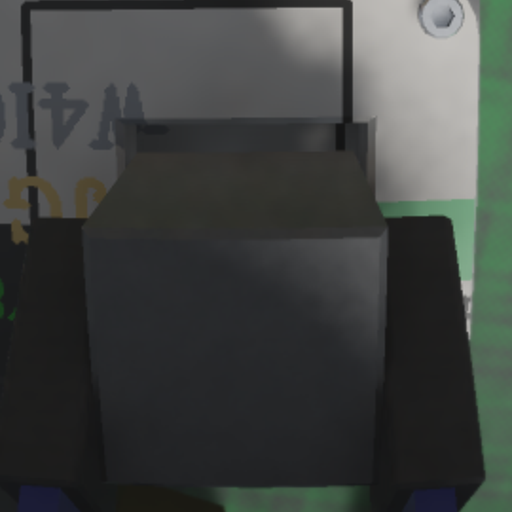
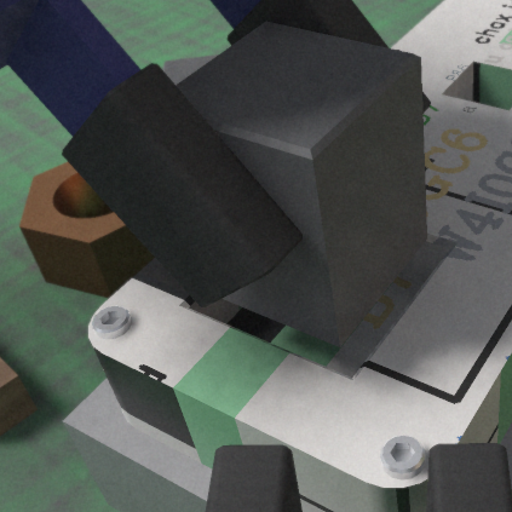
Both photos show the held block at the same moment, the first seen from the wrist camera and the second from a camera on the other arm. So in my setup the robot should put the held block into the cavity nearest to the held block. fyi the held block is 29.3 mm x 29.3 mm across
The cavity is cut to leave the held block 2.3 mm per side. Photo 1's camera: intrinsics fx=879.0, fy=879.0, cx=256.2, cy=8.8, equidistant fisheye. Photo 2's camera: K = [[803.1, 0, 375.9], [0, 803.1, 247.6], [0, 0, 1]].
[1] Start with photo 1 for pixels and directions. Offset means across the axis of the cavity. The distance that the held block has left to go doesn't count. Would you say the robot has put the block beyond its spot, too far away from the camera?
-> Yes
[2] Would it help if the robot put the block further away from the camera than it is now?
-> No
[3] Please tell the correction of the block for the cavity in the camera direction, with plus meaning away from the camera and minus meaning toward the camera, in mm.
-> -1.0 mm
